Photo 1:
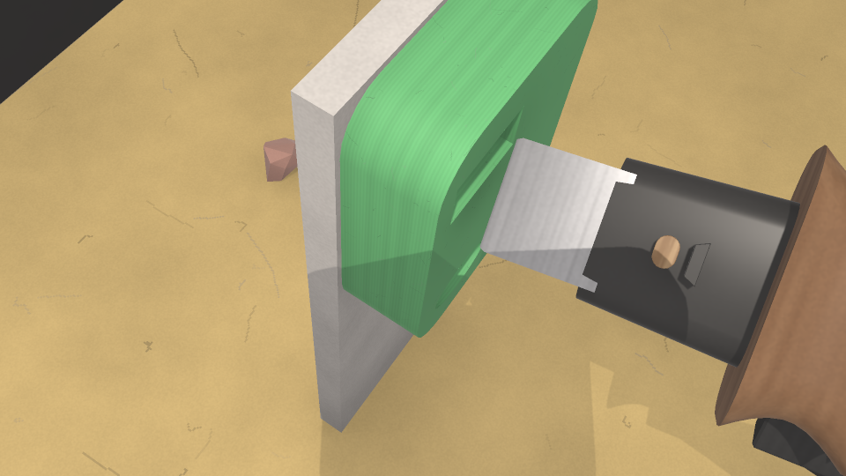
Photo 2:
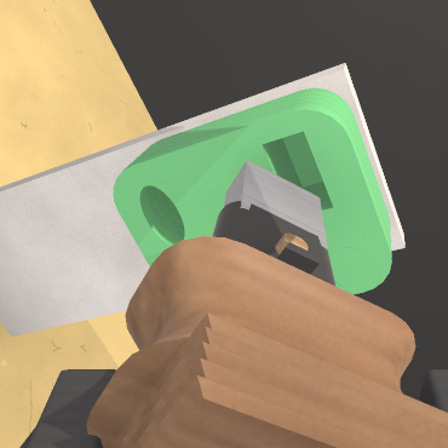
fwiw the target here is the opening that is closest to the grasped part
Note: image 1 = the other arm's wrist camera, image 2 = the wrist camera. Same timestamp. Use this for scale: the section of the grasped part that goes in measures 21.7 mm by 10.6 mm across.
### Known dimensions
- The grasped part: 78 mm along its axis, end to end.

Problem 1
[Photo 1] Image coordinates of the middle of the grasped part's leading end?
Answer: (503, 194)
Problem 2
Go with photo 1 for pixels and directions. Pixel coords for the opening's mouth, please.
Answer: (487, 165)
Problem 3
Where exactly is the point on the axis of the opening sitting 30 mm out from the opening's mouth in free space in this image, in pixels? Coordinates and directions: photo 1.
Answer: (634, 250)
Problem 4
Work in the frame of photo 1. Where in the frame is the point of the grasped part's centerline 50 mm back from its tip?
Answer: (775, 288)
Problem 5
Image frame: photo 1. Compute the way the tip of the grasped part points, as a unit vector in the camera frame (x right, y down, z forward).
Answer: [-0.90, -0.33, 0.28]
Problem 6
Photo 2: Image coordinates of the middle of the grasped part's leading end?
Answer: (273, 193)
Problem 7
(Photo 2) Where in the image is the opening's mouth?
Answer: (298, 176)
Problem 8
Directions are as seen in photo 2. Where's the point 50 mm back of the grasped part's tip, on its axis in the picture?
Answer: (273, 344)
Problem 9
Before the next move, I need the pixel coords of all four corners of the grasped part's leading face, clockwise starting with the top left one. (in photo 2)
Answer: (248, 160), (317, 196), (296, 223), (228, 190)
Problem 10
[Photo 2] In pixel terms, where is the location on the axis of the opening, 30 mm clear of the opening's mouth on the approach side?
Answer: (278, 237)
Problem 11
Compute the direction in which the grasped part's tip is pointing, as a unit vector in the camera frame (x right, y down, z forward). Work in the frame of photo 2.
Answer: [0.00, -0.50, 0.86]
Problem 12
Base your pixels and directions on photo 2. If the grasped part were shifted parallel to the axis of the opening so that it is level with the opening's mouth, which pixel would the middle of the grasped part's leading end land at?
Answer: (276, 185)
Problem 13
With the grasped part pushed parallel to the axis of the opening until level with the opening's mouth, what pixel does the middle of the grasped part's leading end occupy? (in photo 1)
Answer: (484, 183)
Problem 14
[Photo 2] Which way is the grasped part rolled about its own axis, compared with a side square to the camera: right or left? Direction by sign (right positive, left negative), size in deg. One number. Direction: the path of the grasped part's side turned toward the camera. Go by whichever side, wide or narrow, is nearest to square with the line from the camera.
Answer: +31
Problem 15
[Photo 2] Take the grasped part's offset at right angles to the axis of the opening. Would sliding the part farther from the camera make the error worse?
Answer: Yes
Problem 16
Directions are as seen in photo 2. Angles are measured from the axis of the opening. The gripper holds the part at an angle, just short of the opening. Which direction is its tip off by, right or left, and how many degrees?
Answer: Left, 11 degrees
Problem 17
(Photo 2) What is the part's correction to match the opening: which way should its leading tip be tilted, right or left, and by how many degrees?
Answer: Right, 11 degrees
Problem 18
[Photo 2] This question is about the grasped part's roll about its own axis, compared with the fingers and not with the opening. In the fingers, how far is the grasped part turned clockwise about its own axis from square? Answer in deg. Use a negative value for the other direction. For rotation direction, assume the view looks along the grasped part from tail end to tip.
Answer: +31
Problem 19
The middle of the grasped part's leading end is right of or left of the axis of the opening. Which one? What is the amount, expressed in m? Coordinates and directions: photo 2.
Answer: left, 0.0046 m
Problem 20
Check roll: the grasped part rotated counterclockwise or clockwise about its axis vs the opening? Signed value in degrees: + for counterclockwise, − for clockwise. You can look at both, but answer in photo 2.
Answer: +37
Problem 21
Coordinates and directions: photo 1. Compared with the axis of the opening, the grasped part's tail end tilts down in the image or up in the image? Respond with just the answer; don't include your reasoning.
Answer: up
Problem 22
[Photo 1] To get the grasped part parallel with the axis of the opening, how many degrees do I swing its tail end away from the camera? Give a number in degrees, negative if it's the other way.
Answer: +3
